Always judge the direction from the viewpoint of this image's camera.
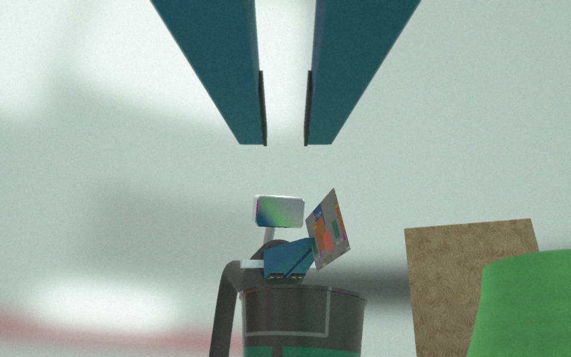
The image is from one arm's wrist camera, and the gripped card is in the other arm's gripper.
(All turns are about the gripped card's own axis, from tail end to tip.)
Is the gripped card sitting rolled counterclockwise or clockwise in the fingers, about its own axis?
counterclockwise
